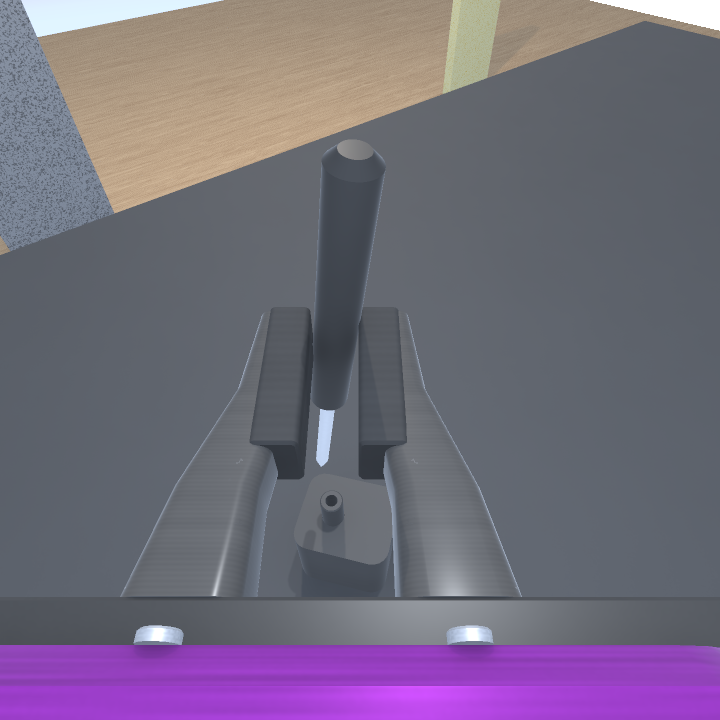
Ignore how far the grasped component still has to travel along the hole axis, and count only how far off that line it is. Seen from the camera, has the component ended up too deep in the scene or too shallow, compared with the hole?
Too deep

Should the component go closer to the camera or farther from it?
Closer

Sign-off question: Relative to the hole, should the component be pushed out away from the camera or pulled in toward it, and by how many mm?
In toward the camera, 1.3 mm

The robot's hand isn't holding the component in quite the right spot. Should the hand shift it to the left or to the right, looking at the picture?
It should shift it to the right.

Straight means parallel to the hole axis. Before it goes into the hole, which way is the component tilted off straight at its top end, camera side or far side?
Camera side

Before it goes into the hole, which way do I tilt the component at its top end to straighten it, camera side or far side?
Far side

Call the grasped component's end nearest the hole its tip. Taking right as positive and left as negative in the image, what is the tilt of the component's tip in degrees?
-6°

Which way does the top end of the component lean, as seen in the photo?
Right
